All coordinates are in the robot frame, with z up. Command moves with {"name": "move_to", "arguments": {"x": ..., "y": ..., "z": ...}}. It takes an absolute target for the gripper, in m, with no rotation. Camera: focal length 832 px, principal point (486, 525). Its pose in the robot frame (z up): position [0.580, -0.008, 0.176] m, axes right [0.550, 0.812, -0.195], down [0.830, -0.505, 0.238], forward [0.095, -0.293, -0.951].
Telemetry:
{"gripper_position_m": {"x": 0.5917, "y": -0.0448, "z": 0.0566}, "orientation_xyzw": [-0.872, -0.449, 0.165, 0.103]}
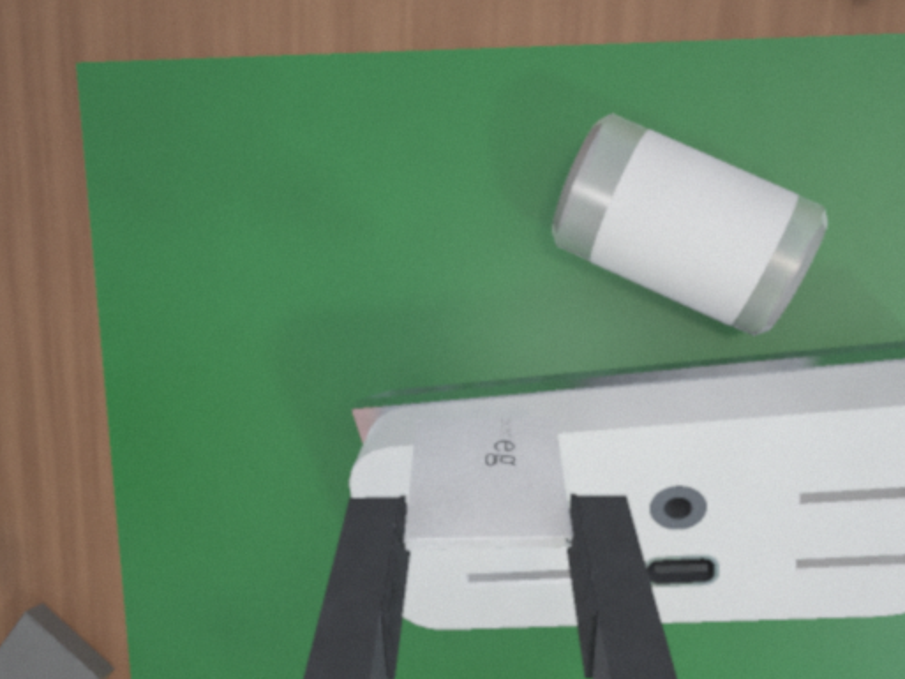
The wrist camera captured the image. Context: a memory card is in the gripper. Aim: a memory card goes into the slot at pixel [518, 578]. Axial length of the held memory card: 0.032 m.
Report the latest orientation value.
[-0.872, -0.449, 0.165, 0.103]
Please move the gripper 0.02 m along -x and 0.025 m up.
{"name": "move_to", "arguments": {"x": 0.5717, "y": -0.0448, "z": 0.0816}}
